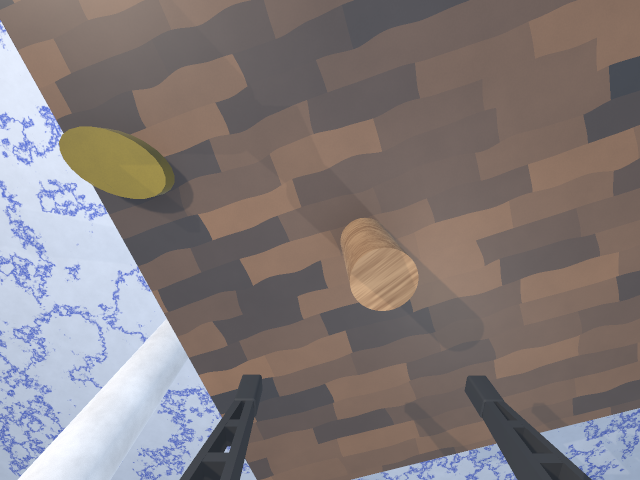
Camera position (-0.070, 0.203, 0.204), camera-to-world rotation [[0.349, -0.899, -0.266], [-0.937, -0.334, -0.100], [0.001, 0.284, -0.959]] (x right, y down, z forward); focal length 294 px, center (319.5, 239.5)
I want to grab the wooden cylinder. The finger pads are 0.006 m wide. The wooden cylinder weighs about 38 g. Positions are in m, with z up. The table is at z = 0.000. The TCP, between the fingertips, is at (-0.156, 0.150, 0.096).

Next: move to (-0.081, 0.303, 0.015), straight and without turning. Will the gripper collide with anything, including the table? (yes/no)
yes
